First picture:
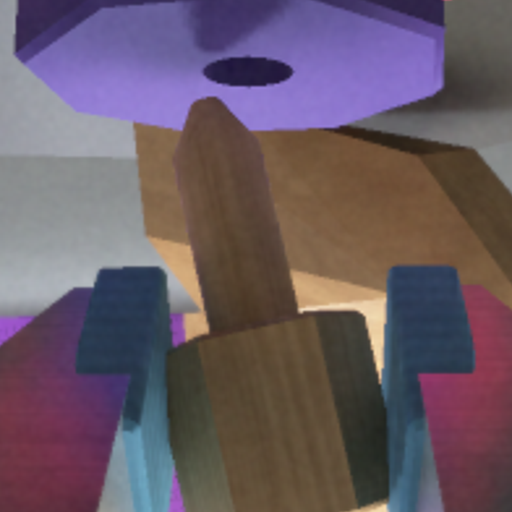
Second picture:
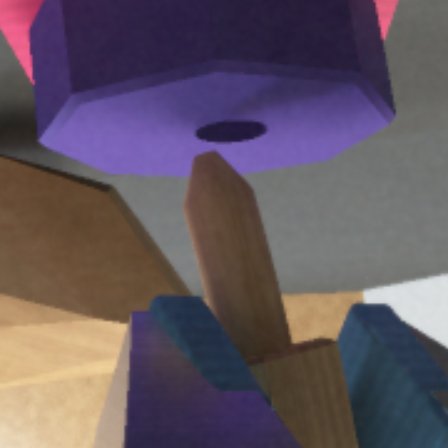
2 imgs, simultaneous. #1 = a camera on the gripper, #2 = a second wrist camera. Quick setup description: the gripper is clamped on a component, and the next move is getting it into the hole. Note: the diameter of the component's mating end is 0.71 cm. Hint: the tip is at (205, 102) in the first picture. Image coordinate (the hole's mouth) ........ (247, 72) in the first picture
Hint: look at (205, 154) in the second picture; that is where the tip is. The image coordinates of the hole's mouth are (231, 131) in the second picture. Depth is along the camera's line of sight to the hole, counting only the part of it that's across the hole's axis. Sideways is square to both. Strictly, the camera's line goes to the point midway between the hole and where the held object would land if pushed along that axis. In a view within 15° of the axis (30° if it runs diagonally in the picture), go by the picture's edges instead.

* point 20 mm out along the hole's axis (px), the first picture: (247, 319)
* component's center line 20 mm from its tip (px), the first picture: (259, 345)
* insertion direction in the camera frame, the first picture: [0.00, -1.00, 0.04]
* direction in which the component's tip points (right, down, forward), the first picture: [-0.22, -0.97, 0.05]
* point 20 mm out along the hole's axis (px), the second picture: (249, 343)
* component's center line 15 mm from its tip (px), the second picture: (247, 312)
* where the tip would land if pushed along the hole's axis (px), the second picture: (202, 128)
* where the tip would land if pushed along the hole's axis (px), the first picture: (205, 72)

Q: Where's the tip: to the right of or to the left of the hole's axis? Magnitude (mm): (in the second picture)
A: 3 mm left

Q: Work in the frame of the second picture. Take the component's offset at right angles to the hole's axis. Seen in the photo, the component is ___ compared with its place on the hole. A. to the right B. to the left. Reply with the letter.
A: B

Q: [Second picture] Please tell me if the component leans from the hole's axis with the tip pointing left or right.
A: left

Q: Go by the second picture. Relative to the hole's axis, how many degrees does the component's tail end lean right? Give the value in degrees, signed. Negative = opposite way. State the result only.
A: 10.9

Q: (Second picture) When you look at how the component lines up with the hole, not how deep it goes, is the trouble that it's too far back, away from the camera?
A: No

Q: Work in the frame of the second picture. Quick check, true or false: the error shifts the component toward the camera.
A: True
